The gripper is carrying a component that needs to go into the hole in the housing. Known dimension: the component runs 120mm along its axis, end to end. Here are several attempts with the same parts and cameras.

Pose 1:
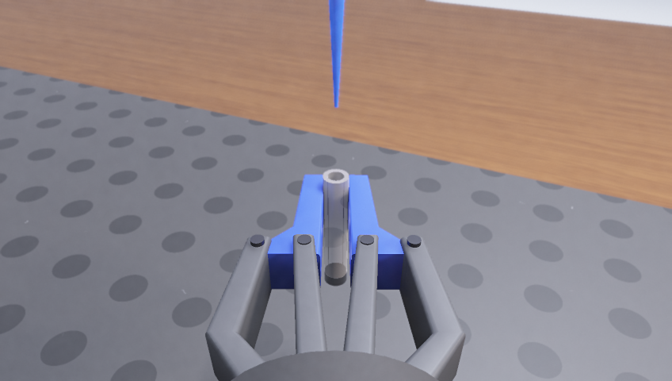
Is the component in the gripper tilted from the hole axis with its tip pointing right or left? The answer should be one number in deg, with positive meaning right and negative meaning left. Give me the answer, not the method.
0
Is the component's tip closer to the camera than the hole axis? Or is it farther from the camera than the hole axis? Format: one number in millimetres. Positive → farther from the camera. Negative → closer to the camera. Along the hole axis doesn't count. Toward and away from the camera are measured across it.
0.0
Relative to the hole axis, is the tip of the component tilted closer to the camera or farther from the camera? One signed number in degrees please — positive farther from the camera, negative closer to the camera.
0
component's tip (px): [336, 106]
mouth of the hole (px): [335, 176]
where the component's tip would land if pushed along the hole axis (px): [335, 176]
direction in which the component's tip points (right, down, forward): [0.00, 0.83, 0.56]

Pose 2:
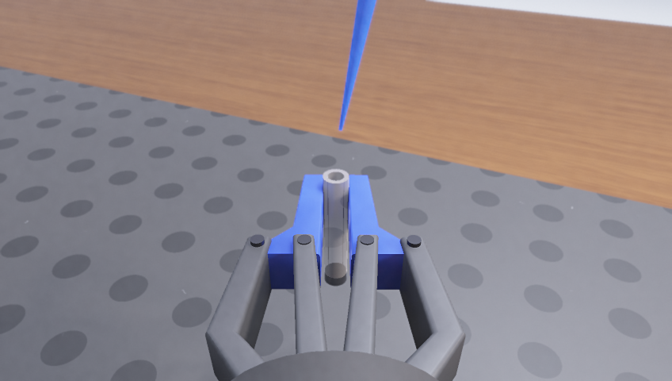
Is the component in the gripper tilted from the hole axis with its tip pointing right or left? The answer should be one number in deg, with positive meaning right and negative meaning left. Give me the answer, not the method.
-10
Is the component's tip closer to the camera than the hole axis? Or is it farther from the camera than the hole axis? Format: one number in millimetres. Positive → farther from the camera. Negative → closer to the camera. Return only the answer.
-2.4
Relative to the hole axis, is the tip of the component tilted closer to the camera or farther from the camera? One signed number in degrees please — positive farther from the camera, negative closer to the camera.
-4
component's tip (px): [340, 129]
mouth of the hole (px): [335, 176]
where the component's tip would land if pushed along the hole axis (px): [339, 179]
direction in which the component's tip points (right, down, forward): [-0.18, 0.85, 0.49]
